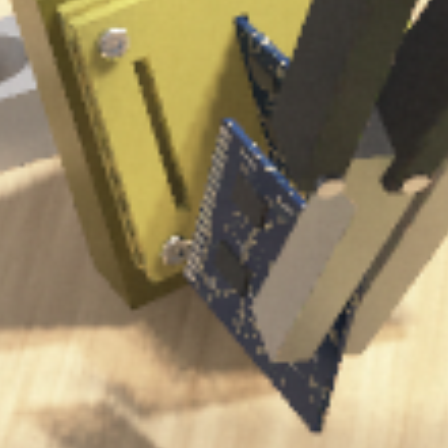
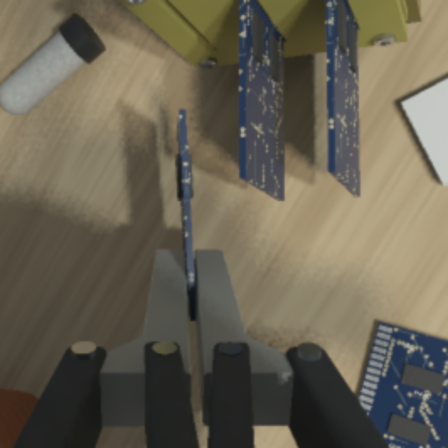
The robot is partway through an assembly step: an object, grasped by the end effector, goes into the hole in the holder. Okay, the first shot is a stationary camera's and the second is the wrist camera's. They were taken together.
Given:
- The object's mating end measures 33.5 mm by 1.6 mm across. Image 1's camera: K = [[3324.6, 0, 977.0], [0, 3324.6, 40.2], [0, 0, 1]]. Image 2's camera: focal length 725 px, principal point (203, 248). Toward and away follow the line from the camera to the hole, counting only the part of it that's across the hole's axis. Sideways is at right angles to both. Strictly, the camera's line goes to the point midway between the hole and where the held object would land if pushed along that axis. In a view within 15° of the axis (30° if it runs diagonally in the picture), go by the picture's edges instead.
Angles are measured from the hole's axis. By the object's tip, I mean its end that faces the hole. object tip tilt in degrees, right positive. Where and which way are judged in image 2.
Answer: -4

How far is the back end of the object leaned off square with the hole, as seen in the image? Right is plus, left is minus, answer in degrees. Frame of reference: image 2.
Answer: 4°

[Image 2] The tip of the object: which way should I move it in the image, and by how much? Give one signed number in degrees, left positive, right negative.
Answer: -4°

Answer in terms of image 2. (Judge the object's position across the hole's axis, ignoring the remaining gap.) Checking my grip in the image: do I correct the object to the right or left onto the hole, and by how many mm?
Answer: Right, 2.1 mm

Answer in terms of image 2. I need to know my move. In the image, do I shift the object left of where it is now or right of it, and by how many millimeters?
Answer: Right of it, 2.1 mm

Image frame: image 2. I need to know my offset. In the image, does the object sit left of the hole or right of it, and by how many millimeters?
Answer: Left of it, 2.1 mm

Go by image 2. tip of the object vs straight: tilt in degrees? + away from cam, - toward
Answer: -7°

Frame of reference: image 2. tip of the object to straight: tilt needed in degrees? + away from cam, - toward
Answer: +7°
